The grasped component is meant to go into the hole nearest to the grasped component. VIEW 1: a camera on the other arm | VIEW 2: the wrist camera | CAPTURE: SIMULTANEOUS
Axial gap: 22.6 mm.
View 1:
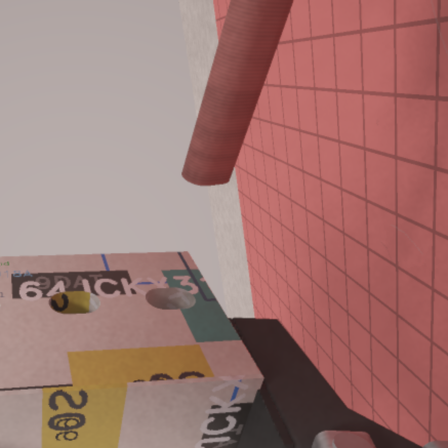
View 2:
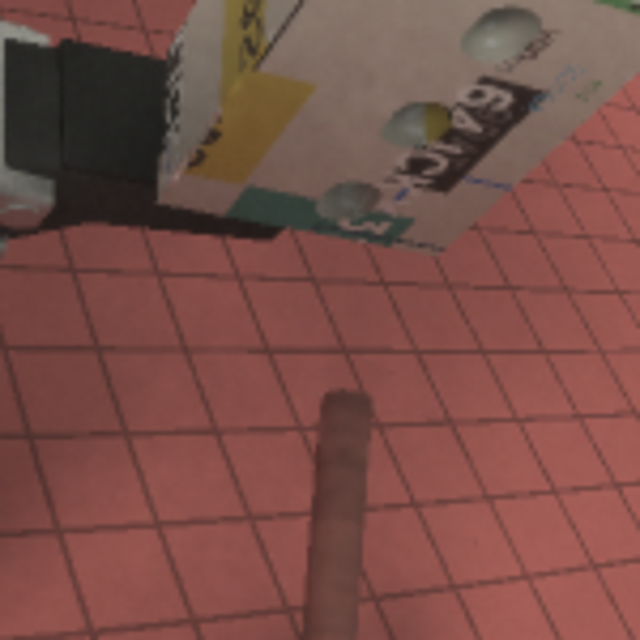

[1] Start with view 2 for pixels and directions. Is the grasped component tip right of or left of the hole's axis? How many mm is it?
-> left, 0.7 mm
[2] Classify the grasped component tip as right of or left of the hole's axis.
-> left
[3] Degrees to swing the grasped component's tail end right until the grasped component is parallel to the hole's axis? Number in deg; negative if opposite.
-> 7
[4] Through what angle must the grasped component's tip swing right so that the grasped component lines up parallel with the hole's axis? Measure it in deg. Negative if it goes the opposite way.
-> -7
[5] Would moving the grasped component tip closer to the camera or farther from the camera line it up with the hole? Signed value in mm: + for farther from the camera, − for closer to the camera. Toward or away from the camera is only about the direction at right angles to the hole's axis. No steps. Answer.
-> -1.5
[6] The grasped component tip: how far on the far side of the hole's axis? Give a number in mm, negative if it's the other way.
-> 1.5
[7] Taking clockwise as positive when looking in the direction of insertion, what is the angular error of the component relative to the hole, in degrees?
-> -16°
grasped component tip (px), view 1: (205, 176)
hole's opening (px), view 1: (170, 298)
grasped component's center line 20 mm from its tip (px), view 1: (252, 31)
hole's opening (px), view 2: (348, 201)
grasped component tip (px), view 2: (346, 402)
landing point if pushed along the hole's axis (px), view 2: (341, 208)
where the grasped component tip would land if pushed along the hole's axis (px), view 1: (179, 298)
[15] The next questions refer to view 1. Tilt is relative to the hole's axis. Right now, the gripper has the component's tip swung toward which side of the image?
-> Left
